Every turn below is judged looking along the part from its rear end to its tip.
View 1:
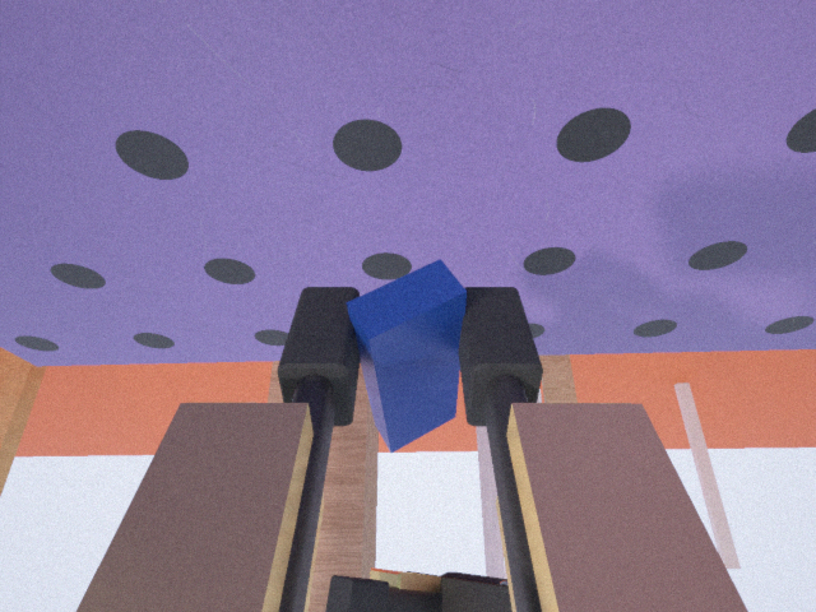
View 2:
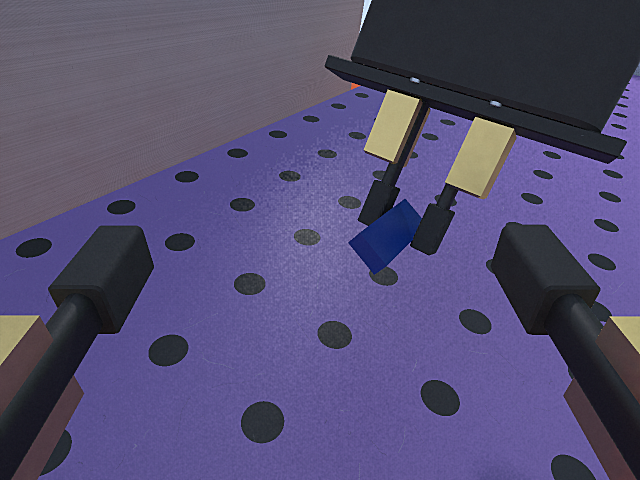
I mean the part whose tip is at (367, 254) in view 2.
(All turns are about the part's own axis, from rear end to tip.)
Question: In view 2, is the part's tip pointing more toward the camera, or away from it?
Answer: toward

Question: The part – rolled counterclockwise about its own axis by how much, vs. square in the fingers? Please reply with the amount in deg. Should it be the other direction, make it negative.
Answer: 30
